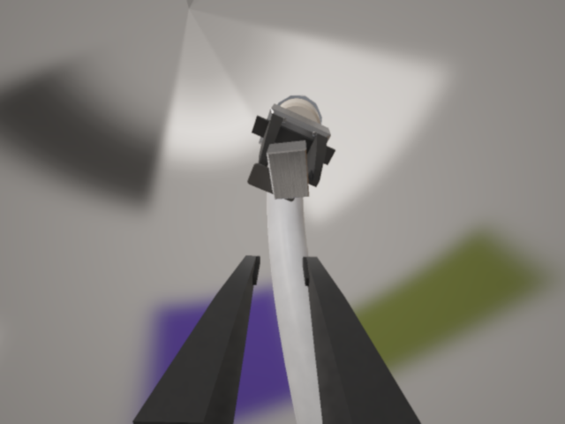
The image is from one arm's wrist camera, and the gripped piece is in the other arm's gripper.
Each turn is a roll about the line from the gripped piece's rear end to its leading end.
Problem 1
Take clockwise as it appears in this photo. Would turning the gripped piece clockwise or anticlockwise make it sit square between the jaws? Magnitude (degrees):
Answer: clockwise, 29°

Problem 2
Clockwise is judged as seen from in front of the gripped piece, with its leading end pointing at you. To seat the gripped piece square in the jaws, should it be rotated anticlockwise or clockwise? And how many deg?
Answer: clockwise, 29°
